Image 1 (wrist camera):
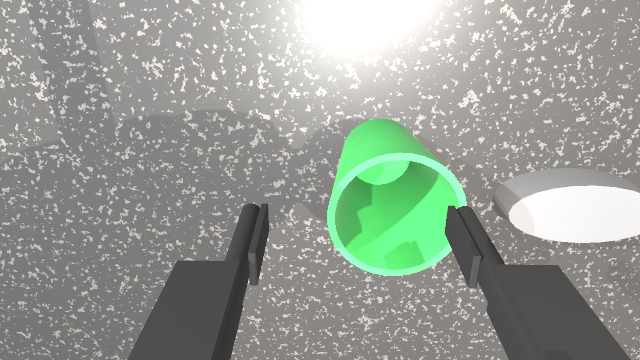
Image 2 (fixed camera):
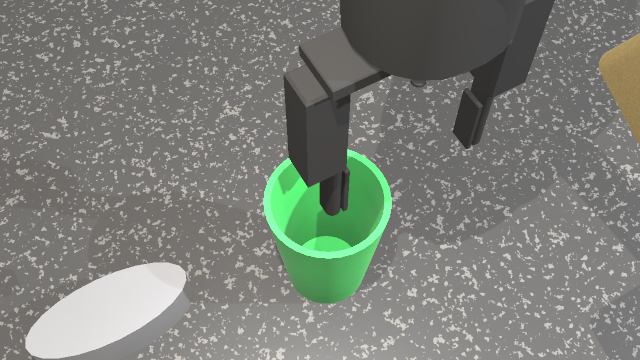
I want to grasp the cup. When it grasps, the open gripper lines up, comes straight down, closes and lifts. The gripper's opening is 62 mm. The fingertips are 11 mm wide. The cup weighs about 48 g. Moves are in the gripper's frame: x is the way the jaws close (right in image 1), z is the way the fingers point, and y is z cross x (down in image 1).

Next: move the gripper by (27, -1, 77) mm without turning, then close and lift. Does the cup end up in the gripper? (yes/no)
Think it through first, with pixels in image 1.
Open fingertips: (339, 142) and (465, 143)
Their height above the table: 55 mm
Way in: clear.
The fingers overlap it by 28 mm from their tips.
They meet a corner or a slope.
That's too steep for friction to hold.
Answer: no
